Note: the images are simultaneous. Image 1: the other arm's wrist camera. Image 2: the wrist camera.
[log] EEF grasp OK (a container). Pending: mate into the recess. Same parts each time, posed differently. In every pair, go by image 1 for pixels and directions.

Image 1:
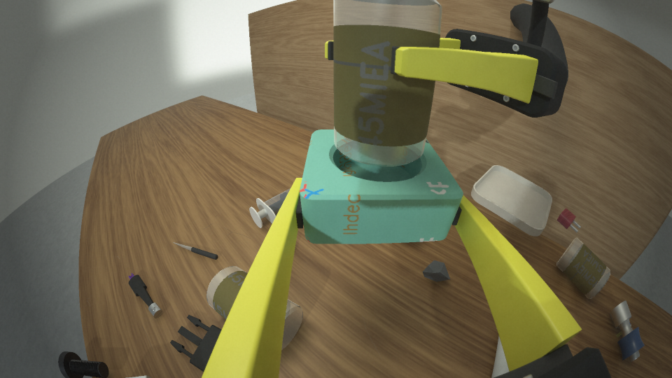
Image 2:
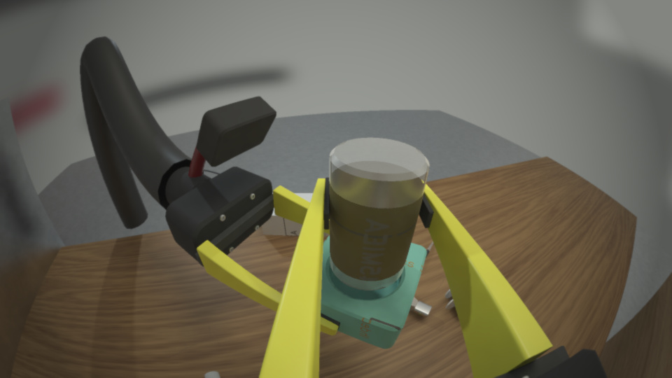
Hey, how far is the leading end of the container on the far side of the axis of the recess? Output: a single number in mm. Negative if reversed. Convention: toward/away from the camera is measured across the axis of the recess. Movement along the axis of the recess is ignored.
0
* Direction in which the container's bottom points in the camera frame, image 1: [0.00, 0.81, 0.59]
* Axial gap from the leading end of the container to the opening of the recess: 5 mm

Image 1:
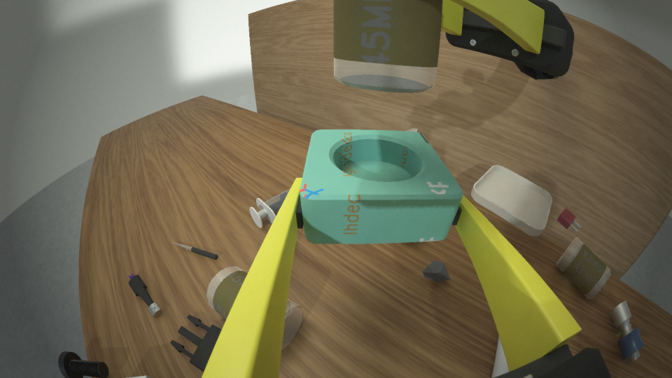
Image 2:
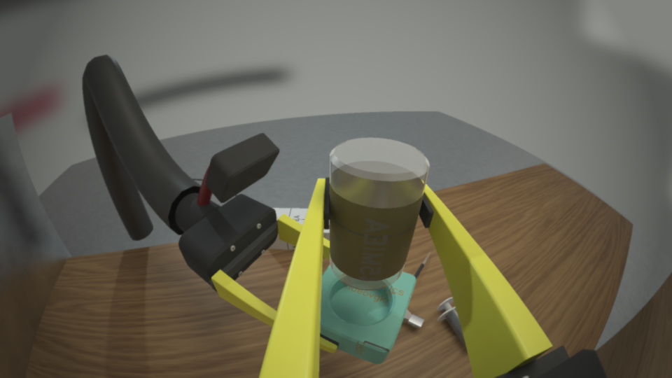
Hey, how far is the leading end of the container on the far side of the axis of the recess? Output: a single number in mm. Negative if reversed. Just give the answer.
0
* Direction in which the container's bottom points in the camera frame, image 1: [0.00, 0.81, 0.59]
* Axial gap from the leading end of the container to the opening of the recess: 36 mm

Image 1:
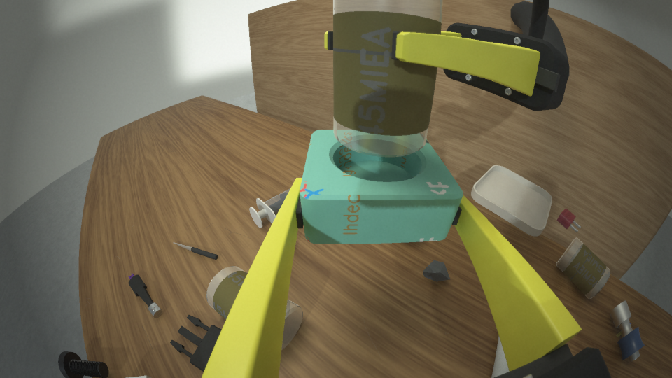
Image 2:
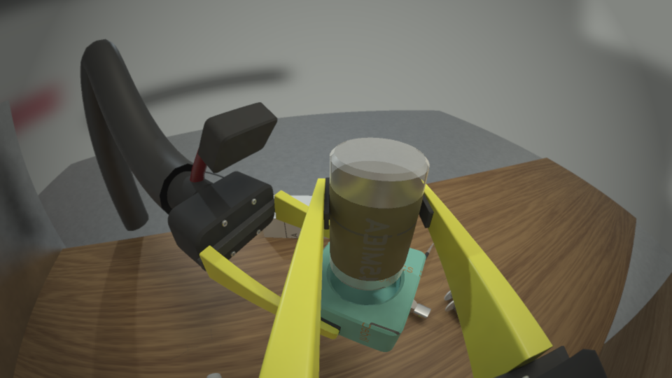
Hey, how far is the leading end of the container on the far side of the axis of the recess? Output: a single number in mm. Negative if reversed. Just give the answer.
-1
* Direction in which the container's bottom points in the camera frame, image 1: [0.00, 0.81, 0.59]
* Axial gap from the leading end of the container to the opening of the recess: 10 mm

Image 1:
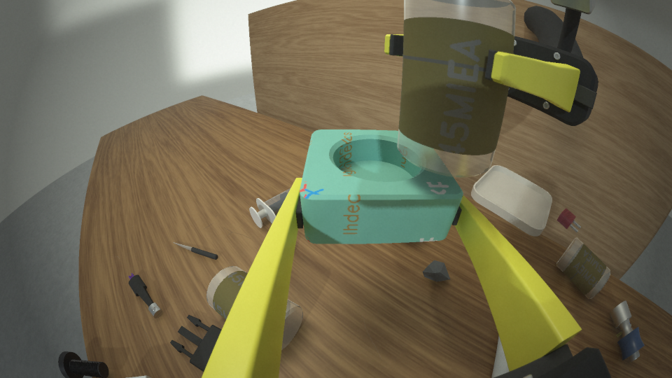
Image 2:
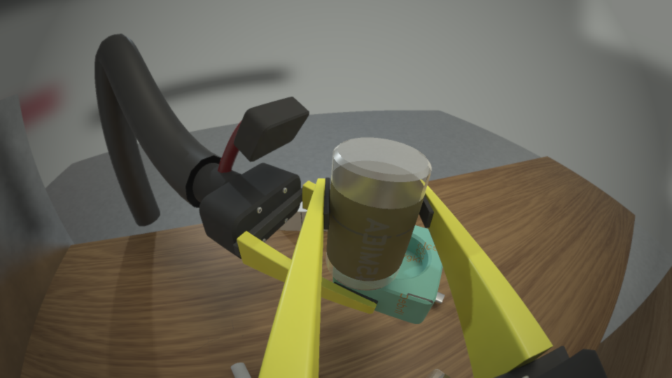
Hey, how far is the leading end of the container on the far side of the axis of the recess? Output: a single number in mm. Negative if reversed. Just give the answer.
-6
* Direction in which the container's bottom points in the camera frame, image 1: [0.02, 0.84, 0.55]
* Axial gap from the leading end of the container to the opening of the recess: 9 mm

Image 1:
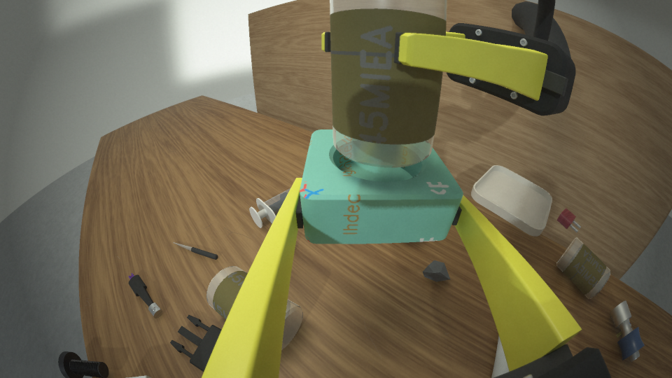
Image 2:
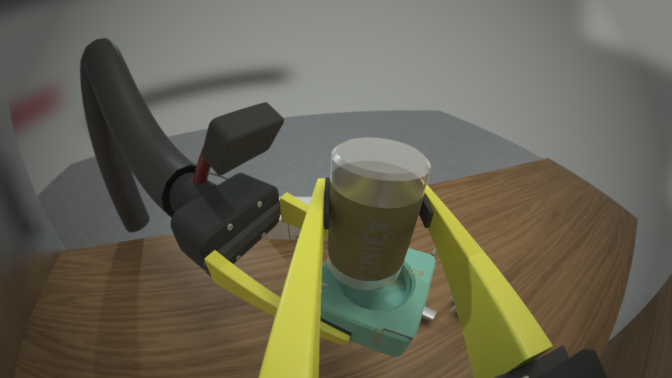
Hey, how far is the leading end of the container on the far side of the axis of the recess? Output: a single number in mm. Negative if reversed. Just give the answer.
-9
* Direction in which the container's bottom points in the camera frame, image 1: [0.02, 0.82, 0.57]
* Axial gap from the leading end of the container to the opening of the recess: 9 mm
